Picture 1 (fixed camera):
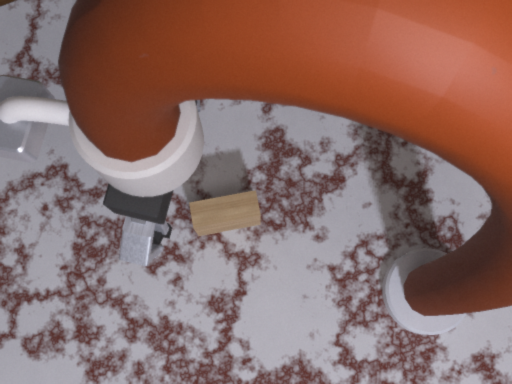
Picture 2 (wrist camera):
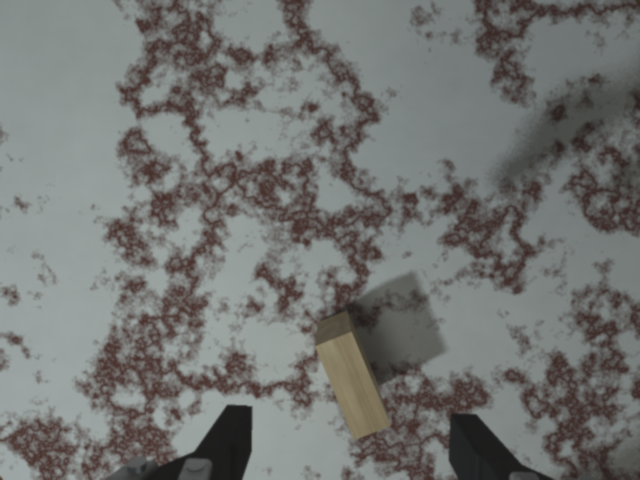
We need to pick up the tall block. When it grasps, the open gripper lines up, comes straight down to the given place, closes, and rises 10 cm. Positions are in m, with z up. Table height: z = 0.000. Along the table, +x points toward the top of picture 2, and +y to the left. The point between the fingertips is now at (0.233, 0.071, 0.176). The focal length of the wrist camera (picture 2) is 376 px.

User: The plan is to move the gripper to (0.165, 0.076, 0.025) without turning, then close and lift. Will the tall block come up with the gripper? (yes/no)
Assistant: no

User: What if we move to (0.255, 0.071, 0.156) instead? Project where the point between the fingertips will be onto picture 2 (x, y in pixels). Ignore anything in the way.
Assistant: (347, 351)

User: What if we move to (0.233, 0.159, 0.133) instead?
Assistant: (157, 379)

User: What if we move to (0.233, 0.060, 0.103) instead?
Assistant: (363, 357)

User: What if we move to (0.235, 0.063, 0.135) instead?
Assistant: (362, 377)

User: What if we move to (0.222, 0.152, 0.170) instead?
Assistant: (133, 447)

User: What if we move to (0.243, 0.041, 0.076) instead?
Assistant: (389, 326)

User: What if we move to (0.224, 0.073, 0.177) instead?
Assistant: (345, 458)

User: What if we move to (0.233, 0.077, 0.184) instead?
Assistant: (333, 444)
